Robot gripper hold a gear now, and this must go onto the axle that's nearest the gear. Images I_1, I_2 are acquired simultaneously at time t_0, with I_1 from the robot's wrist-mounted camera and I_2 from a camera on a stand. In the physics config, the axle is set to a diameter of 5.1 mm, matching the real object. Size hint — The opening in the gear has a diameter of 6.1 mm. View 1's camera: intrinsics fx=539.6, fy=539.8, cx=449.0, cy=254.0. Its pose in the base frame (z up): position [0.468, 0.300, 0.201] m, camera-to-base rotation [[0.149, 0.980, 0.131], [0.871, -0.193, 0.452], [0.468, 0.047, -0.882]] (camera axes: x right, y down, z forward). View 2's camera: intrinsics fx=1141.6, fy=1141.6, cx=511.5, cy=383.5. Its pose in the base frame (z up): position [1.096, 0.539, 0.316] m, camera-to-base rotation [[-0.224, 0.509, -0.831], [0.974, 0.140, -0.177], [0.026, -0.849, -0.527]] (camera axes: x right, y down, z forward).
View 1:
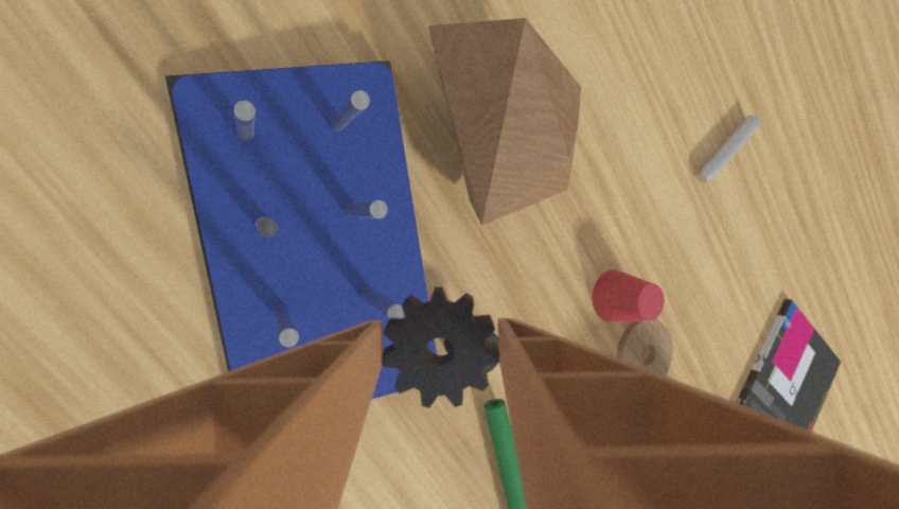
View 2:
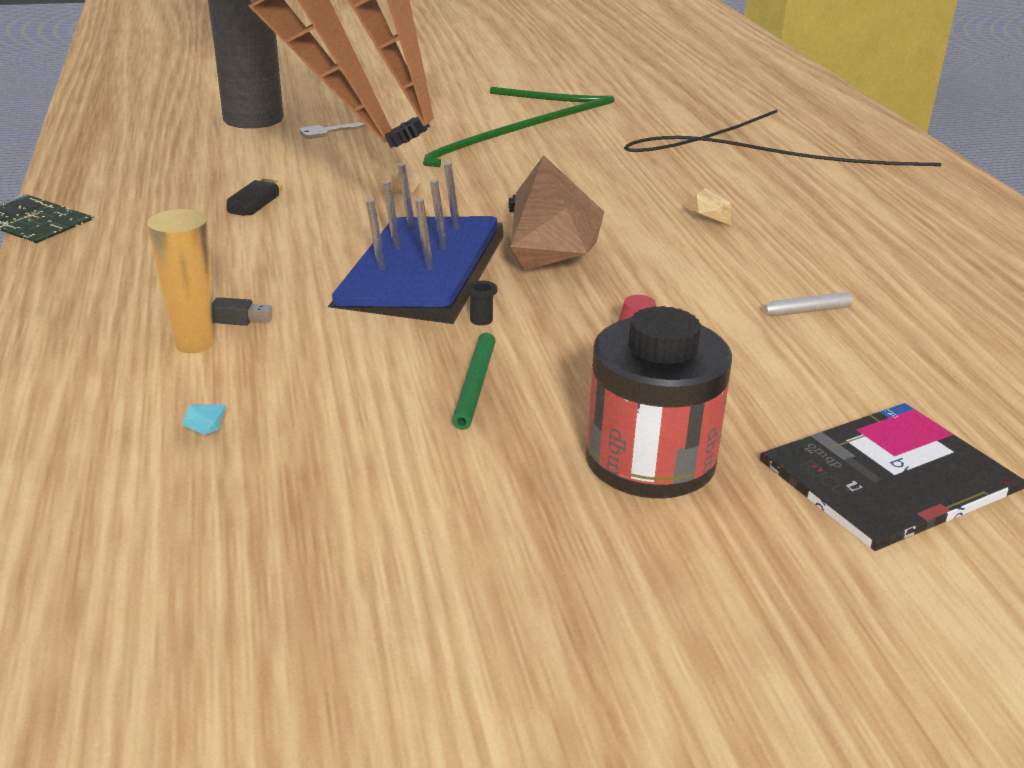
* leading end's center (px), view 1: [440, 342]
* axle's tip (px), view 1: [396, 313]
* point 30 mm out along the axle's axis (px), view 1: [428, 334]
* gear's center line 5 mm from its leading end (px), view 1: [440, 349]
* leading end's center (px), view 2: [410, 136]
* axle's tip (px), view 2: [419, 199]
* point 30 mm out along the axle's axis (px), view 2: [411, 150]
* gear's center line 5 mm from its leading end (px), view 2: [406, 128]
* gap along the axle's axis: 38 mm
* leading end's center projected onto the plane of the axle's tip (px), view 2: [419, 199]
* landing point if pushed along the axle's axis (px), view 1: [397, 313]
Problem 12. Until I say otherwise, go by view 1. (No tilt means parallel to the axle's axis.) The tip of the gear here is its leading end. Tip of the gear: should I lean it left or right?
Left.
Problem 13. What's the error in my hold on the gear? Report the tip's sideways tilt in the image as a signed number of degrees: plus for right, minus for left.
21.1°
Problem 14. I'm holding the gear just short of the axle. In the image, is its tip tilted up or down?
Up
